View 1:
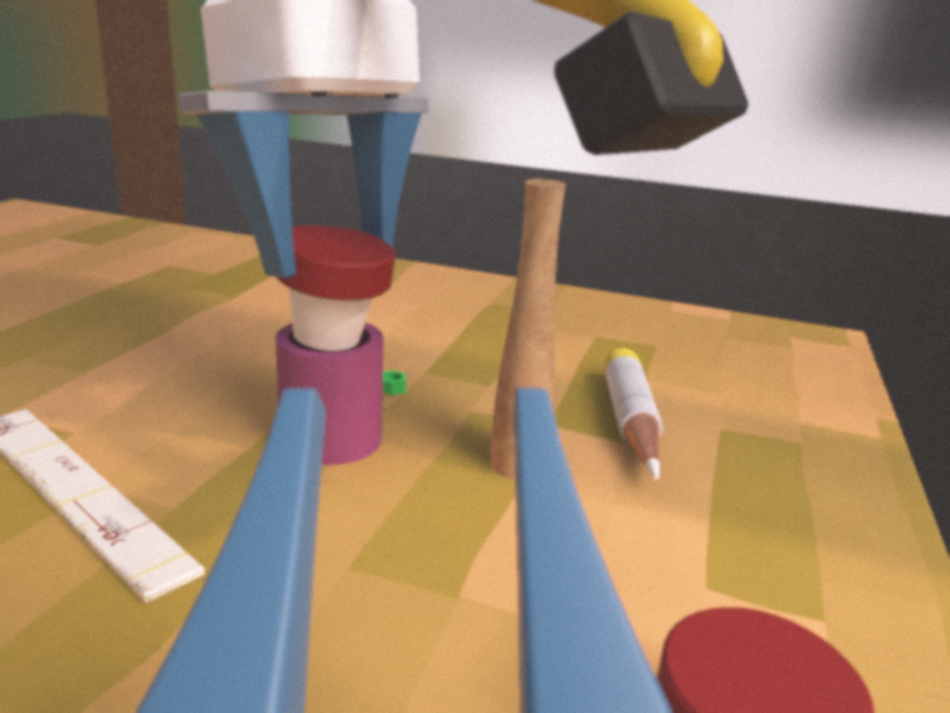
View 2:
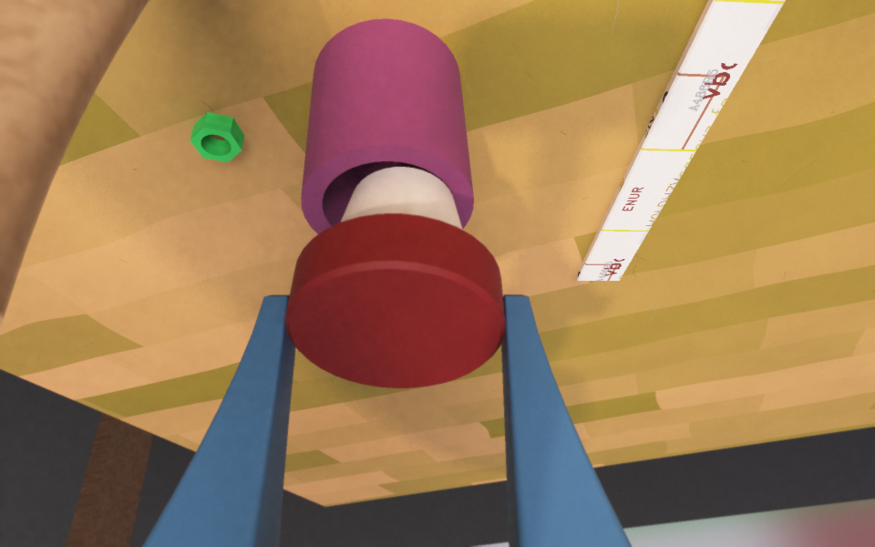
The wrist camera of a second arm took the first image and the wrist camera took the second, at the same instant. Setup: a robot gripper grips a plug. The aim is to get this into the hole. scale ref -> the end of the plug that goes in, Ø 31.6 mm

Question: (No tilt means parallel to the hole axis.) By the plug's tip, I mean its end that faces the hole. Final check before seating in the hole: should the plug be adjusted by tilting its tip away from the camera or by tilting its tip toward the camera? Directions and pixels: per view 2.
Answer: It should be adjusted by tilting its tip 5.8° toward the camera.
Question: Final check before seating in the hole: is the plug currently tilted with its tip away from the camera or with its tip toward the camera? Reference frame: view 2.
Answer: It is tilted with its tip 5.8° away from the camera.
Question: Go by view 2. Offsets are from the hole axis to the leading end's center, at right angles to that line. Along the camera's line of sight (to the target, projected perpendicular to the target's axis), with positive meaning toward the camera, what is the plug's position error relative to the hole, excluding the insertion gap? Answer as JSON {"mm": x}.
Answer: {"mm": 2.3}
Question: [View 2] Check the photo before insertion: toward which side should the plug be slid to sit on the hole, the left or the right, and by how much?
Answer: The left, 3.5 mm
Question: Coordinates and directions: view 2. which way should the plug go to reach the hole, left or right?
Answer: left
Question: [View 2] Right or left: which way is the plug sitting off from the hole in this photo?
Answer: right
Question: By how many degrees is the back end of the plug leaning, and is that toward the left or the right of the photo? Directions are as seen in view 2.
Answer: 3.3°, toward the left.
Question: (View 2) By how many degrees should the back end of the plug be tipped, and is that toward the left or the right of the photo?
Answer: 3.3°, toward the right.
